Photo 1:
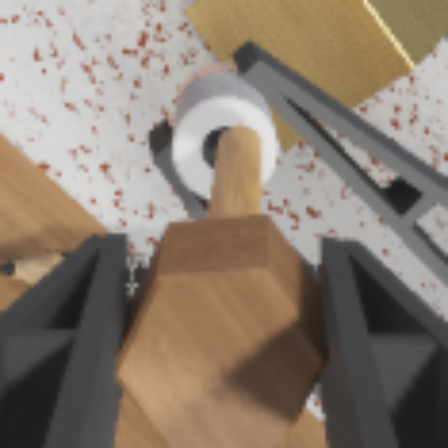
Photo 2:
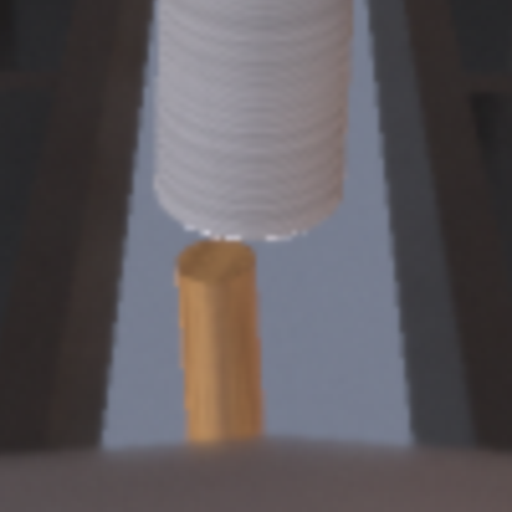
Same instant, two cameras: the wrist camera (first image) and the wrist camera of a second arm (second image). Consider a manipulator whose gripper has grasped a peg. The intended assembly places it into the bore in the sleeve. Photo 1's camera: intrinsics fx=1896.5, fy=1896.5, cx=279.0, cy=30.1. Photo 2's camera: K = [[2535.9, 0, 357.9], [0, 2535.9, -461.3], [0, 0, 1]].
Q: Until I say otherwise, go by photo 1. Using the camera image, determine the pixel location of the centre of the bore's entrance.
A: [224, 150]

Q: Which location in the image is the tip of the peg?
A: [240, 147]

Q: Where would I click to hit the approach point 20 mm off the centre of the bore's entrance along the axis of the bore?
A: [227, 183]

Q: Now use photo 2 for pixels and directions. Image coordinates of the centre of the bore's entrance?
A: [249, 190]

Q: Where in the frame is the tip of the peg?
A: [216, 260]

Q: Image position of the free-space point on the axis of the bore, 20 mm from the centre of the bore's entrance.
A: [237, 466]

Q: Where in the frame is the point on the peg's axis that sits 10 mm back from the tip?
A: [224, 401]

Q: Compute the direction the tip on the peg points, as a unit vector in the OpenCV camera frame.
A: [-0.03, -0.95, -0.30]

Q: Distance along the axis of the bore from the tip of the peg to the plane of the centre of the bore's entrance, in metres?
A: 0.005 m

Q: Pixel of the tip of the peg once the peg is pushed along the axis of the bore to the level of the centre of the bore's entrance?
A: [218, 192]

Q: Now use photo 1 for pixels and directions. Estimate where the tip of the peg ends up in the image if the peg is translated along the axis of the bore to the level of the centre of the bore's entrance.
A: [239, 140]

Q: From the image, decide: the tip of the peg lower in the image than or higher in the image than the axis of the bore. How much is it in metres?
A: 0.001 m higher

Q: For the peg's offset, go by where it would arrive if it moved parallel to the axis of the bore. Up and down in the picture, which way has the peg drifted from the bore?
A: Up

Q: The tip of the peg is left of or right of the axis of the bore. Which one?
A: Right

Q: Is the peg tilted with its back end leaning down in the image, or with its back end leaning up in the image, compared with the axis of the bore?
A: Down
